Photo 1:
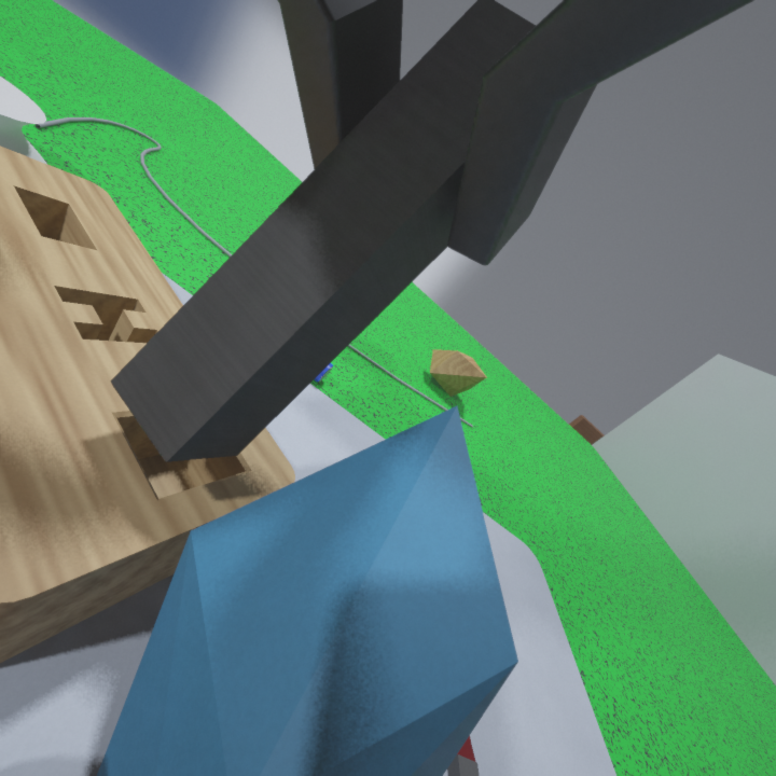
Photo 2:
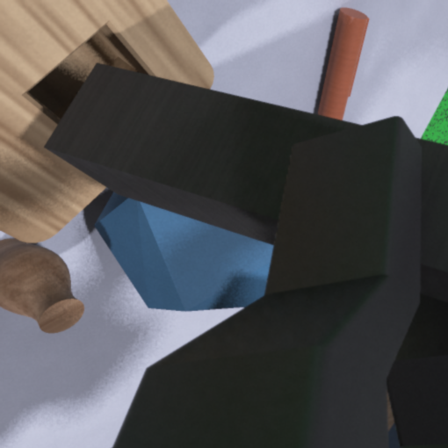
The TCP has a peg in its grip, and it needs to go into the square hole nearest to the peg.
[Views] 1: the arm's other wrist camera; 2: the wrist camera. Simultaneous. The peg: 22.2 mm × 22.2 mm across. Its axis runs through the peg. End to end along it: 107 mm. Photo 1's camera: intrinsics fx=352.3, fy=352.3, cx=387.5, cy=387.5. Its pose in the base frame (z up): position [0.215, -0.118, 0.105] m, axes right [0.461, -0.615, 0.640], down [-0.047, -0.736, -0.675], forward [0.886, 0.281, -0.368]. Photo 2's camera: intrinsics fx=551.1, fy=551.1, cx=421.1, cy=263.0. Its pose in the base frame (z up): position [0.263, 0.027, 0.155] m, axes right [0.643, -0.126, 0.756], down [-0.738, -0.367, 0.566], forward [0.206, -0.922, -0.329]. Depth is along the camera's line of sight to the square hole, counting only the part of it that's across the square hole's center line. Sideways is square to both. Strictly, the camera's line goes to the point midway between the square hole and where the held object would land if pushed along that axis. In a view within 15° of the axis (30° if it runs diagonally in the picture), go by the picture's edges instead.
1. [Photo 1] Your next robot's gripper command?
Tilt the peg's back end 9.5 degrees to the left and 16.2 degrees toward the viewer, pivoting on its leading end. Turn it 3.7 degrees clockwise, as seen from its back end. Shift the peg 4.3 mm to the right and 5.0 mm away from the viewer. Then push it straight in.
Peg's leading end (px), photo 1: (178, 424)
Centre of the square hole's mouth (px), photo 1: (187, 444)
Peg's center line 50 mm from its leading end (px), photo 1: (331, 268)
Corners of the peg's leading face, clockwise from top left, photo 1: (113, 386), (187, 397), (231, 455), (165, 461)
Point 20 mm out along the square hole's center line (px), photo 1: (224, 392)
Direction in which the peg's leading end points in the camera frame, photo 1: [-0.71, 0.70, 0.05]
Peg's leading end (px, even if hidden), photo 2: (105, 131)
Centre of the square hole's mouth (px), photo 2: (103, 93)
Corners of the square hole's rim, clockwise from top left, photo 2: (28, 94), (108, 26), (165, 92), (98, 153)
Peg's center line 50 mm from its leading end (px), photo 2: (282, 181)
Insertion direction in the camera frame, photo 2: [-0.76, -0.57, 0.33]
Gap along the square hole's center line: 9.5 mm
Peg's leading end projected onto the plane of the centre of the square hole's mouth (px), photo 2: (82, 112)
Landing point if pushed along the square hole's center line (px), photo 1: (161, 449)
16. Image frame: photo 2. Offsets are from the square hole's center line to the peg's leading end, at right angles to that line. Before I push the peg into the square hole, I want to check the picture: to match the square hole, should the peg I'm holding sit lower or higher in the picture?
higher
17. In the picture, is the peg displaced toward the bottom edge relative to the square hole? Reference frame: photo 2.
Yes
